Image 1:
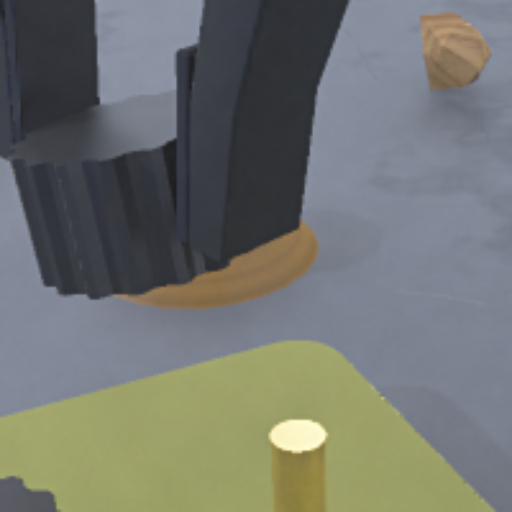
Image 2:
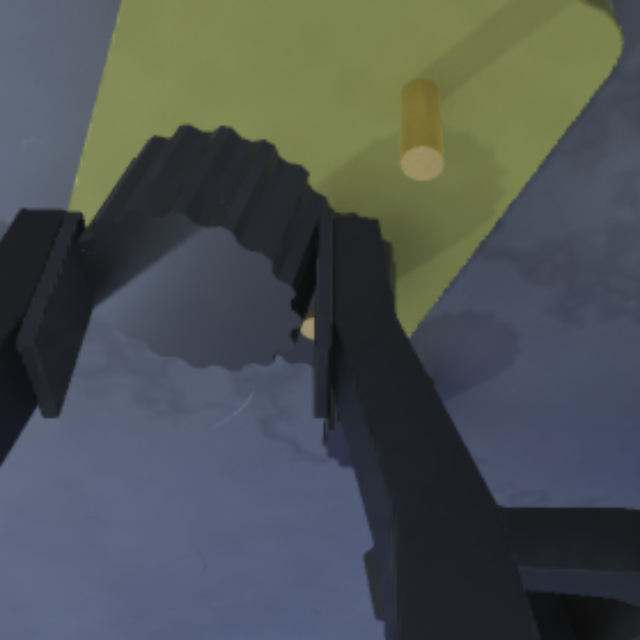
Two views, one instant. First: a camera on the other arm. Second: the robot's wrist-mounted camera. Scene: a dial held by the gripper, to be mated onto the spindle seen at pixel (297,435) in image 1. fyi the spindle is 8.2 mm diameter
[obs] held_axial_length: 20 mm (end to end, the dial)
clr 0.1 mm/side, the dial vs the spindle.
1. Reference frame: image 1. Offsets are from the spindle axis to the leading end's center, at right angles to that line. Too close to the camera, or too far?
Too far.
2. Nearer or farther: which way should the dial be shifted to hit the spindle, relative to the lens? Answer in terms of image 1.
Nearer
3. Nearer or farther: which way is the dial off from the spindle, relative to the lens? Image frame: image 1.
Farther
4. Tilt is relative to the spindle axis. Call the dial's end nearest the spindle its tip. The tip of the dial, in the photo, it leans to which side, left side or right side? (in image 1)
right
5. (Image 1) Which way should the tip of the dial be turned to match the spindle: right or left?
Left
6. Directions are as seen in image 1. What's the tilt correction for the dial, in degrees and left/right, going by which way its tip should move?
7° left
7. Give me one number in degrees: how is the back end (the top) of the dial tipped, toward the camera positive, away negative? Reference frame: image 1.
-8°
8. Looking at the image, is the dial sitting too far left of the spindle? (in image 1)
Yes
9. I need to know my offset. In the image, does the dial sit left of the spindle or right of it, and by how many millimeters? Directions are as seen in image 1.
Left of it, 20.5 mm
